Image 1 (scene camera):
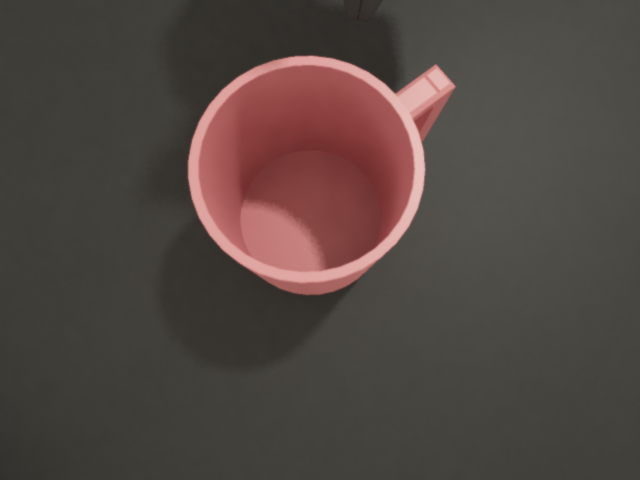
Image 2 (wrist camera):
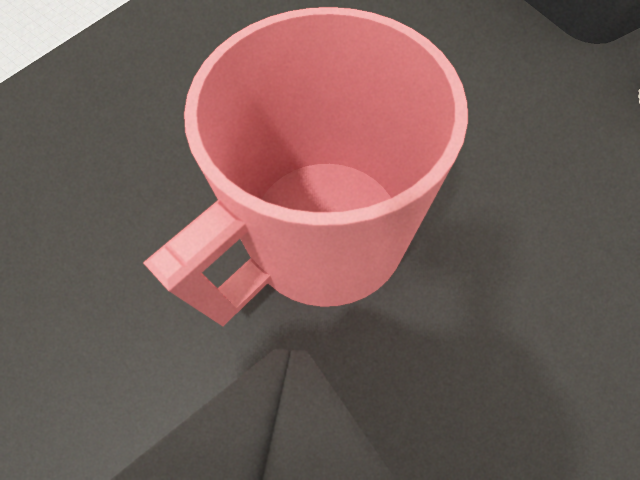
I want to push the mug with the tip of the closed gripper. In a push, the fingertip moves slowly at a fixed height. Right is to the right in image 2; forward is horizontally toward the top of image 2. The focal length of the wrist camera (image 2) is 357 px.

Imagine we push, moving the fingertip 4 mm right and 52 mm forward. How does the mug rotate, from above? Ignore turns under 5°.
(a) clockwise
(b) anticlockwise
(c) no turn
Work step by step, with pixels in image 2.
The push goes from [291, 356] to [309, 186].
In image 2, it goes mostly up.
The center of mass is at [316, 199]. Projected to the push's height, it's at [313, 148].
The push's line passes through the center of mass.
Pushing up, through the center of mass, slides it with almost no turn.
Answer: c
